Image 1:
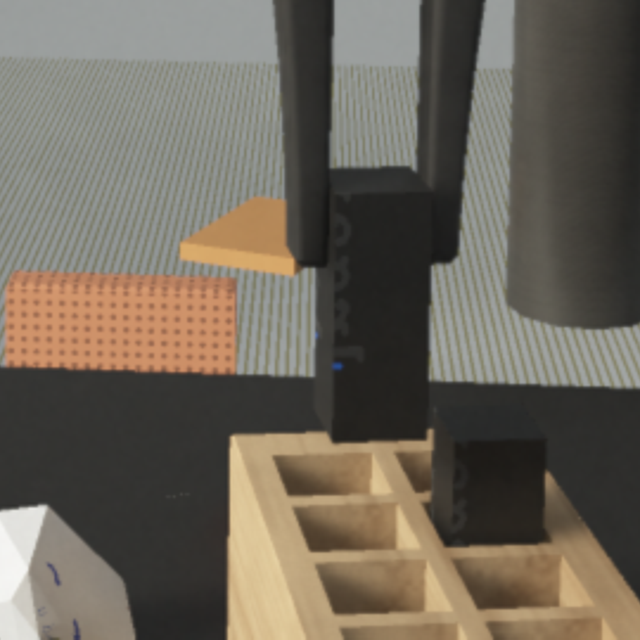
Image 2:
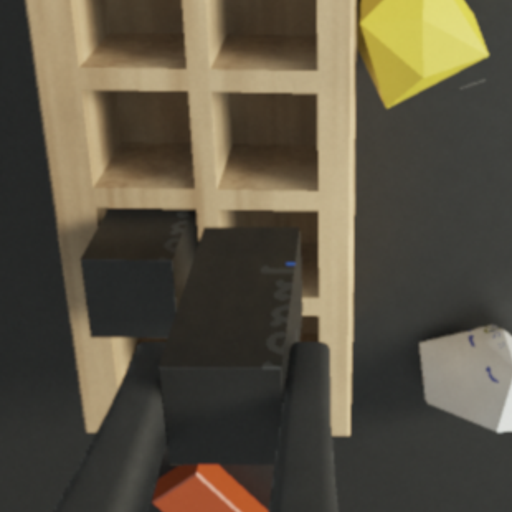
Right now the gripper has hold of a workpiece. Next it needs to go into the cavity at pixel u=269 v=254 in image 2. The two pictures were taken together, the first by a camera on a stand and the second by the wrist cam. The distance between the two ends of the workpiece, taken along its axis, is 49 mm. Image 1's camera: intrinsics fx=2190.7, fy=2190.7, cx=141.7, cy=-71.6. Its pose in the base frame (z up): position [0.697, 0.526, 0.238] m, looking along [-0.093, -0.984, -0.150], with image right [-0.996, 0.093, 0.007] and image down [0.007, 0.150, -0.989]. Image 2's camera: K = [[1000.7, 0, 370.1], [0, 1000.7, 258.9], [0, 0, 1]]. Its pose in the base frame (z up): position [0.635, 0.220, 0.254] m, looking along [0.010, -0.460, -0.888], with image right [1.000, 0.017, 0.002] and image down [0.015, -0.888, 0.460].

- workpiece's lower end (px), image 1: (369, 424)
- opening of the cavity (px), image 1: (354, 526)
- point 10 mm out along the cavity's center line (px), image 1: (355, 479)
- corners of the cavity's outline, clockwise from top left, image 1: (291, 506), (397, 502), (421, 548), (309, 552)
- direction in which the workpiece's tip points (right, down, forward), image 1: [0.00, 0.99, 0.15]
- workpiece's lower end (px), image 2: (254, 269)
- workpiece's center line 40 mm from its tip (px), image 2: (230, 385)
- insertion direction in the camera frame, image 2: [0.00, -0.46, 0.89]
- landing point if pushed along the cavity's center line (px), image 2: (266, 215)
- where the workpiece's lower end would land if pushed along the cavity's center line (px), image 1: (366, 547)

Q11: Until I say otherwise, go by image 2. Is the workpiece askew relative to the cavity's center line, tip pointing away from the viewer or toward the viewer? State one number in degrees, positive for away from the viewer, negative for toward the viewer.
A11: 0

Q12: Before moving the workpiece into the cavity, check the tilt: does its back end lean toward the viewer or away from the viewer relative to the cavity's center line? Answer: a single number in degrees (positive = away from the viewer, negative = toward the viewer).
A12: 0

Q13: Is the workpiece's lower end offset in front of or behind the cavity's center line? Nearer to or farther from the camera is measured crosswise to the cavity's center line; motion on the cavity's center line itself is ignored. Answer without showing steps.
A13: in front

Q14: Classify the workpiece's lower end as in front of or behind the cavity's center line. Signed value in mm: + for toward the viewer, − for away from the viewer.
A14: 9.5

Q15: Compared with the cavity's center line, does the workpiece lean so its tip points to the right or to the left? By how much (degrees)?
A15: 0 degrees

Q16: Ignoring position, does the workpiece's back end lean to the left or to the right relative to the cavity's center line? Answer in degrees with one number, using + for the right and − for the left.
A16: 0

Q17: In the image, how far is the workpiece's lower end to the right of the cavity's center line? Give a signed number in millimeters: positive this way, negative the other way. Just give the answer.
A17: -2.5

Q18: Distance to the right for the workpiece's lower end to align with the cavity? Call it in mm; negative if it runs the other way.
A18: 2.5

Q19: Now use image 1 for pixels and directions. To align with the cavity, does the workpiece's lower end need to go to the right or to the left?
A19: left

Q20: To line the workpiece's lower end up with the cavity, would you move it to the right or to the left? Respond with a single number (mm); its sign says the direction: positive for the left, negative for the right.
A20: 2.5

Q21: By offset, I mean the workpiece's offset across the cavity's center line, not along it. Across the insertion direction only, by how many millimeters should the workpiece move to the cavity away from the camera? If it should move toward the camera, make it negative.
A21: +9.5 mm

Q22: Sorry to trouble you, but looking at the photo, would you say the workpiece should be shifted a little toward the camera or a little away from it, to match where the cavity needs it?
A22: away
